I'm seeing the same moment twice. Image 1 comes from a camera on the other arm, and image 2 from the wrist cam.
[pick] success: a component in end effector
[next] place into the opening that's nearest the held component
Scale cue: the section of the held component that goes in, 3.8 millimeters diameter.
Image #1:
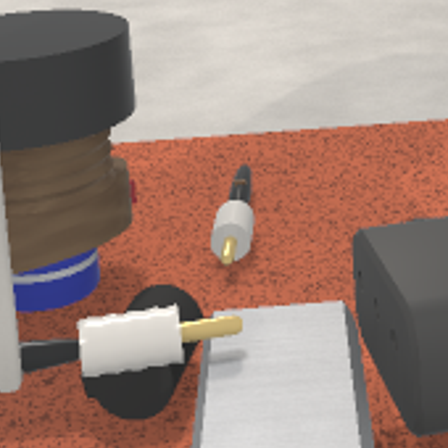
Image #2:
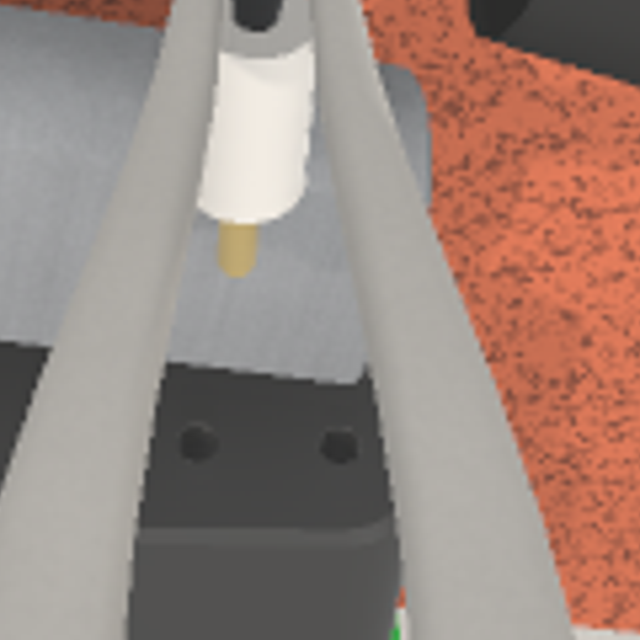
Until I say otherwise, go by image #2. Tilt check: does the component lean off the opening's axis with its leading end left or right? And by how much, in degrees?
0°
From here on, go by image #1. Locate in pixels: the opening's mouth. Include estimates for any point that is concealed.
[376, 308]
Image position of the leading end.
[241, 323]
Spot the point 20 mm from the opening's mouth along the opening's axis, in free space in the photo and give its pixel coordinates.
[279, 323]
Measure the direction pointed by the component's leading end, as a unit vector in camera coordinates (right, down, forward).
[0.97, -0.10, 0.21]
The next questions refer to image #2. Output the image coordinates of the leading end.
[235, 267]
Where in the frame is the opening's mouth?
[197, 442]
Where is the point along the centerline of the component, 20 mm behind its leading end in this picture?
[247, 116]
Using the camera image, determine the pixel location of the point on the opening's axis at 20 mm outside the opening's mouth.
[205, 316]
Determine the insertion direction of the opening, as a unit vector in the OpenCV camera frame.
[-0.06, 0.81, 0.59]
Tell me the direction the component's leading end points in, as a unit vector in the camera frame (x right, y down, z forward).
[-0.06, 0.81, 0.59]
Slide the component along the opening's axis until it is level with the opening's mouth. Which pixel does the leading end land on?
[221, 443]
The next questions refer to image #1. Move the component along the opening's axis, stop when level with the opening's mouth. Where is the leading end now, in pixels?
[373, 303]
